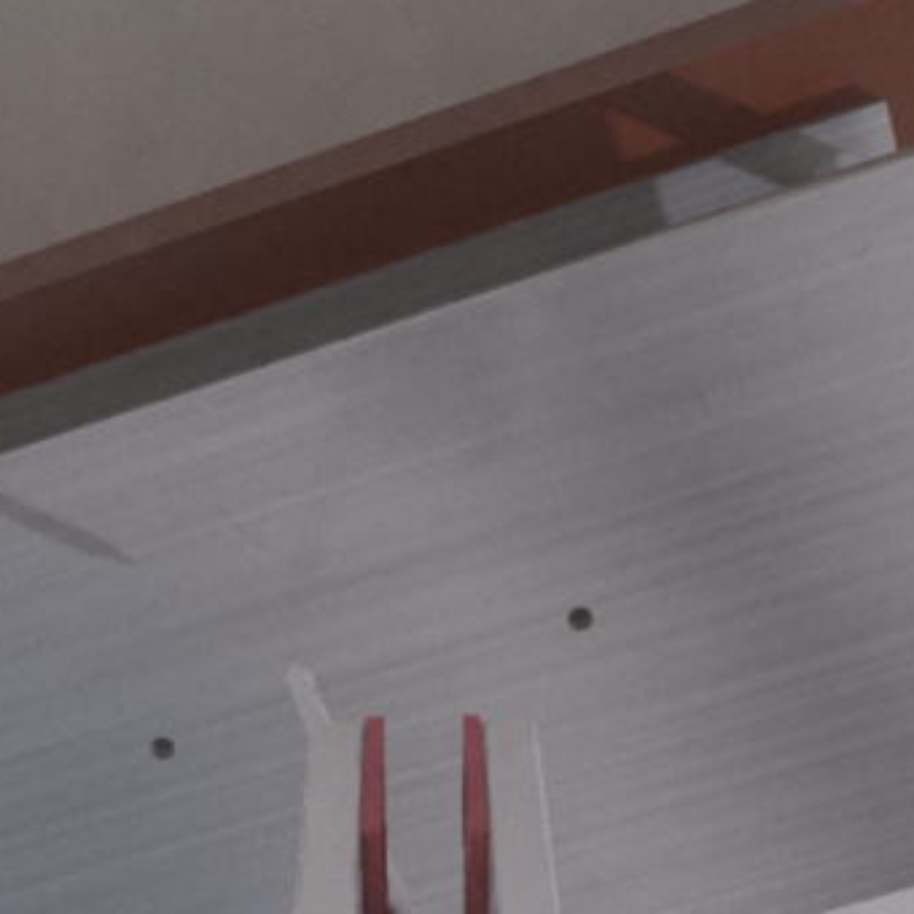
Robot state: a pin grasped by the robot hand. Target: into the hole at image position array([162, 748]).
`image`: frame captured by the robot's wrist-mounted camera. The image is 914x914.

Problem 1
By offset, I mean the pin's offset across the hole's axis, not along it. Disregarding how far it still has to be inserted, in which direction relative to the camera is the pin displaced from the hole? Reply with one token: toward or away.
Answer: toward
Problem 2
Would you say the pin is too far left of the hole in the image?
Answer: No
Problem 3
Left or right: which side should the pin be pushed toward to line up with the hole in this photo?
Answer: left
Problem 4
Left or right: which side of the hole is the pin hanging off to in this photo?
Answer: right
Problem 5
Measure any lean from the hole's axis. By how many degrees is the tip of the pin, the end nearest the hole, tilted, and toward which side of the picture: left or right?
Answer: 11° to the left
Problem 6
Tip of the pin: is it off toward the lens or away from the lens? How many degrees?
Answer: Away from the lens, 6°
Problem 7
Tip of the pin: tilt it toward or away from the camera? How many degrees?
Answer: Toward, 6°
